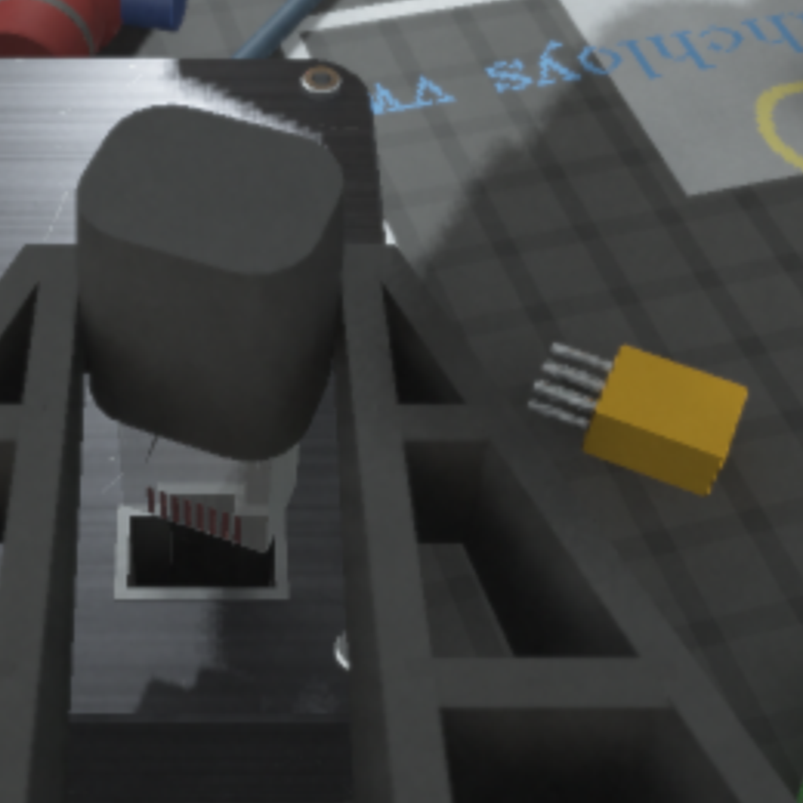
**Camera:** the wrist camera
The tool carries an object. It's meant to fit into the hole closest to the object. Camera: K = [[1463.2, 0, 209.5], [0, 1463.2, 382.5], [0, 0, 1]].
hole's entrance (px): (201, 551)
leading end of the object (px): (210, 497)
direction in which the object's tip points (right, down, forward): [0.00, 0.61, 0.79]
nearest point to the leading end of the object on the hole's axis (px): (200, 480)
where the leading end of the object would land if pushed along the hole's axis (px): (210, 568)
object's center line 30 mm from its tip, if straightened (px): (210, 222)
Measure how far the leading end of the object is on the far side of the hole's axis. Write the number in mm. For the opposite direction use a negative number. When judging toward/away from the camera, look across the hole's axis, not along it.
-1.6
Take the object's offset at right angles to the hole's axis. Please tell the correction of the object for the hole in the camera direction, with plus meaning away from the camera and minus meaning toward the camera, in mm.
+1.6 mm
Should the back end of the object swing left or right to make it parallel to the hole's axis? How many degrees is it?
0 degrees
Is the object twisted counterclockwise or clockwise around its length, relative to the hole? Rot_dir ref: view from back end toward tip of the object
clockwise
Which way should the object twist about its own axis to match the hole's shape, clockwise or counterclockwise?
counterclockwise
